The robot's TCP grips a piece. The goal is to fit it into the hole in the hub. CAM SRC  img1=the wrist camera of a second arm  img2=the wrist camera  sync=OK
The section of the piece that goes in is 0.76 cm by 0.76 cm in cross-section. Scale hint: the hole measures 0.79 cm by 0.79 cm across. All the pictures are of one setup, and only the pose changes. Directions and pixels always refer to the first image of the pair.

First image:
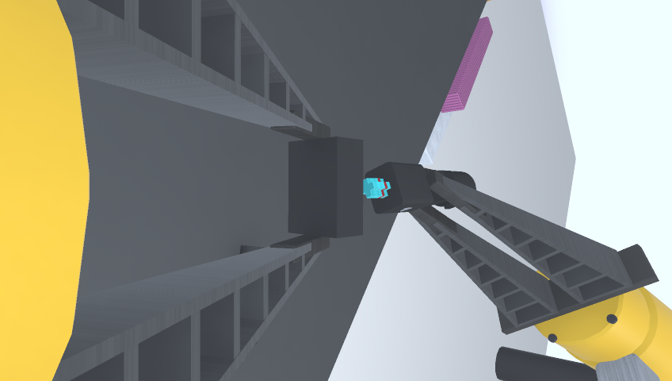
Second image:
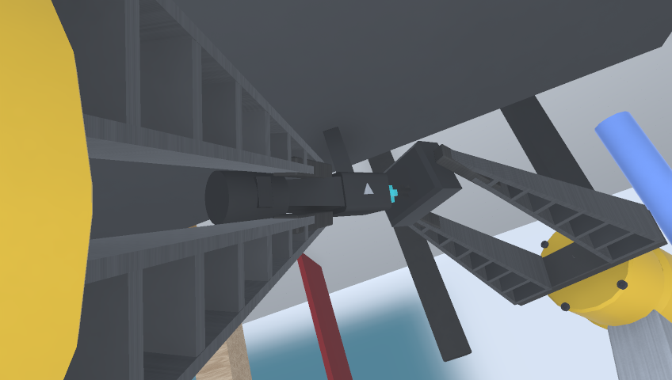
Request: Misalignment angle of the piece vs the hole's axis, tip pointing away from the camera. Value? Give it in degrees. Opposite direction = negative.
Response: 0

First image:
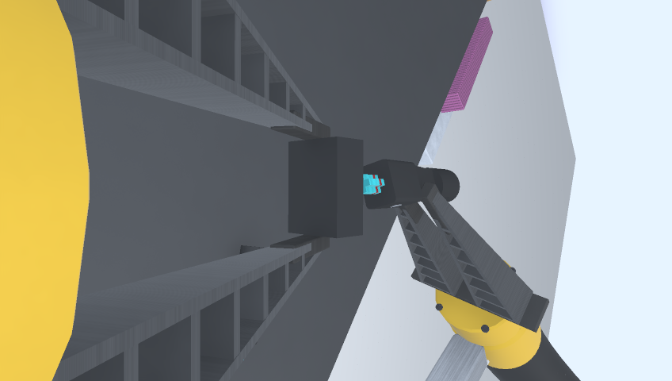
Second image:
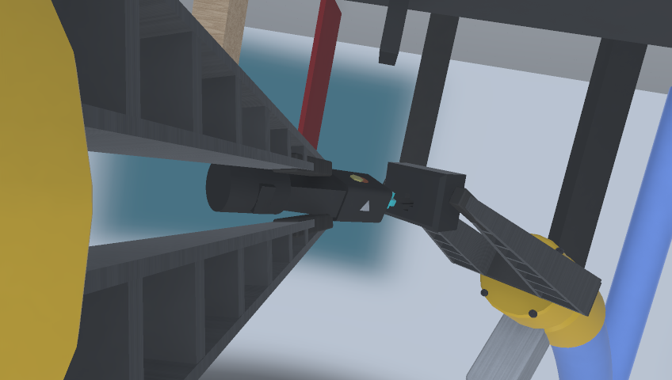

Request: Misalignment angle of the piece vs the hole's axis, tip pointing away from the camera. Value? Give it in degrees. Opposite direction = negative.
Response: -5
